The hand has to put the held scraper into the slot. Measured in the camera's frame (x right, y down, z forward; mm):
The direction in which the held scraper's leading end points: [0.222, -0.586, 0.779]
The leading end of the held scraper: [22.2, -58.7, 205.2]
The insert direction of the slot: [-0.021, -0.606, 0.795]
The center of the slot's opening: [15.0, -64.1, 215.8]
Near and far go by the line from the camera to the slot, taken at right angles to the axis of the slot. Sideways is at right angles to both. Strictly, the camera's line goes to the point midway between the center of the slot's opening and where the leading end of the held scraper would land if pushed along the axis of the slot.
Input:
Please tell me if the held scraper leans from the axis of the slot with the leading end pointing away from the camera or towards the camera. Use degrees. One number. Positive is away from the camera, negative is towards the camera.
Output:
+4
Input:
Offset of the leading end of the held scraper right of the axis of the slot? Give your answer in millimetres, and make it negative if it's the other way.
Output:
+7
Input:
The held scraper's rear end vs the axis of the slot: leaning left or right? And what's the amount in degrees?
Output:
left, 13 degrees
